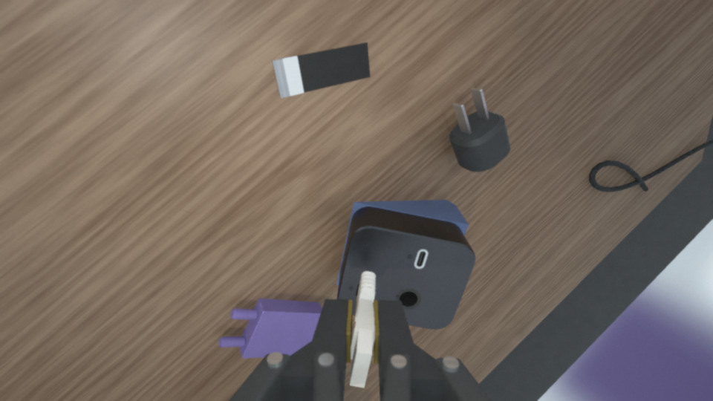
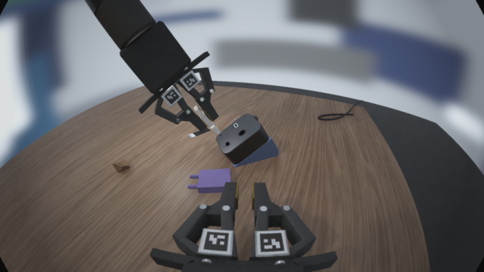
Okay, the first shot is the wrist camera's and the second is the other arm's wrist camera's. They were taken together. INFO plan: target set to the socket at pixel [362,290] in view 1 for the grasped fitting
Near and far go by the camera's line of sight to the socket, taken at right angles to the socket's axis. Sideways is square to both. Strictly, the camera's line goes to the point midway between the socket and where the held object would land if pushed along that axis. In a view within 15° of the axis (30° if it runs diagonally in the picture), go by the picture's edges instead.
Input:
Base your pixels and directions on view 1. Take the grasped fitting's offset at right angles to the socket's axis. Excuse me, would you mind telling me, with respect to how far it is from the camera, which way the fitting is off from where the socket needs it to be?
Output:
Too near the camera
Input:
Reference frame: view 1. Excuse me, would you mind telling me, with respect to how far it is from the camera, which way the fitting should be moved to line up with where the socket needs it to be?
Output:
Farther from the camera
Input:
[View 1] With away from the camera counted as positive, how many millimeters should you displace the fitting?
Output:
13 mm
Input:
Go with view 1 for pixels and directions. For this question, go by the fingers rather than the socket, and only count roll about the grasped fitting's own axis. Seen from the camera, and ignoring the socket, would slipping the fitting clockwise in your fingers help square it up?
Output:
No
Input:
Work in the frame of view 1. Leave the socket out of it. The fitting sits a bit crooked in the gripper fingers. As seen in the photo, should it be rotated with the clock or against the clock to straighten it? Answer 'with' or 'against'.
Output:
against
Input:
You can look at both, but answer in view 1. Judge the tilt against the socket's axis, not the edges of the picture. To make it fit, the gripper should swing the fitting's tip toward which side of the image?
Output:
Left
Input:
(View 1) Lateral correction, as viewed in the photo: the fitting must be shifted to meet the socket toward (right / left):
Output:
Left
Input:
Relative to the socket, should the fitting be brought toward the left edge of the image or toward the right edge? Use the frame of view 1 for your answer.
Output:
It should be brought toward the left edge.
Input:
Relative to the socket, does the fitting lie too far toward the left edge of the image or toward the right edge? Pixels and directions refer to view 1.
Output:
It lies too far toward the right edge.
